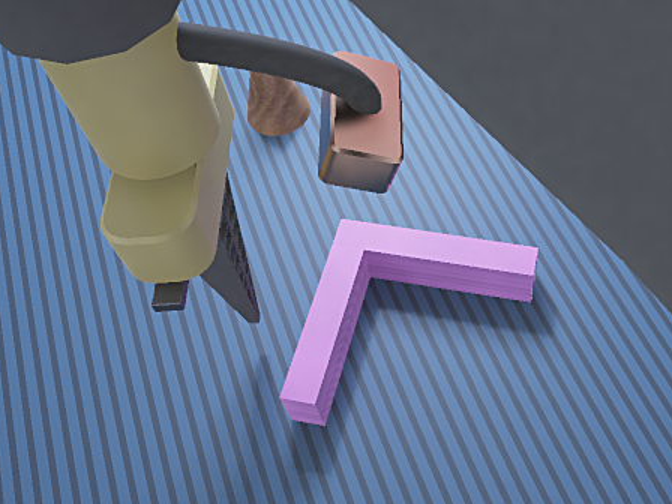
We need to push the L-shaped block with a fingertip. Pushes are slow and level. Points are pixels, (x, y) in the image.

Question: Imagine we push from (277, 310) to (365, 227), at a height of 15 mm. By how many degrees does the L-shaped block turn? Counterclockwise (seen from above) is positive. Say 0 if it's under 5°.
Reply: -10
